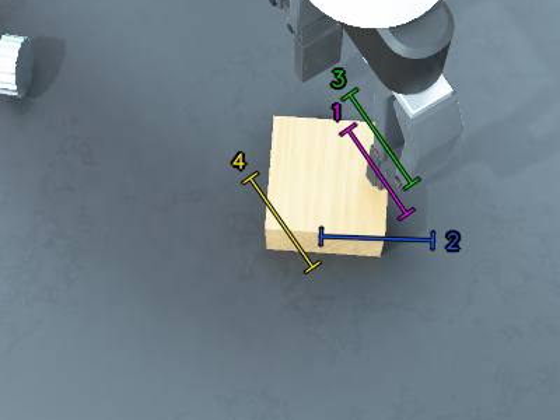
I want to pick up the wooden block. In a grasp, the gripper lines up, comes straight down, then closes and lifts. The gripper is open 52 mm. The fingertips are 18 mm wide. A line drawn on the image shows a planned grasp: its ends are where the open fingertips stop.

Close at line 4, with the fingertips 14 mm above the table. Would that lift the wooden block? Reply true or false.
false
